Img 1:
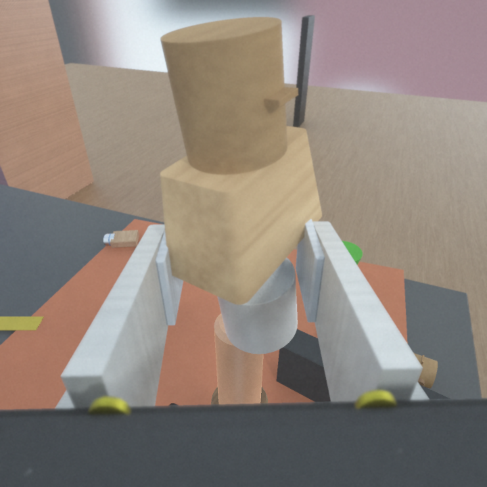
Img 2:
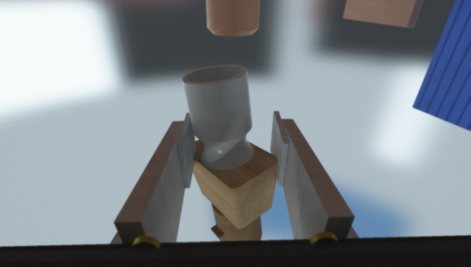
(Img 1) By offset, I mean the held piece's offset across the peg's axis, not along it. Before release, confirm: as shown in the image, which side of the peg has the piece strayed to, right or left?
Right
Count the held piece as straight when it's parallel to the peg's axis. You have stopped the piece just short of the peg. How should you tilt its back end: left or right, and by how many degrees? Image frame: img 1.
Right, 7.1°
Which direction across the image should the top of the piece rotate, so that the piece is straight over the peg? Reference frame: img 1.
Right
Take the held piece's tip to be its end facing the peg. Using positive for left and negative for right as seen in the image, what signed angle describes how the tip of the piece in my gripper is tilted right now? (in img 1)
-7.1°
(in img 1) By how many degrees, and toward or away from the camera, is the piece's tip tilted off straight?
2.8 degrees, away from the camera.
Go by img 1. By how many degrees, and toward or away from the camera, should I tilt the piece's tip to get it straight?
2.8 degrees, toward the camera.
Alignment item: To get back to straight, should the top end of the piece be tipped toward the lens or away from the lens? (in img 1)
The top end should be tipped 2.8° away from the lens.
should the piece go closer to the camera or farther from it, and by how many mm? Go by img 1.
farther from the camera, 11 mm
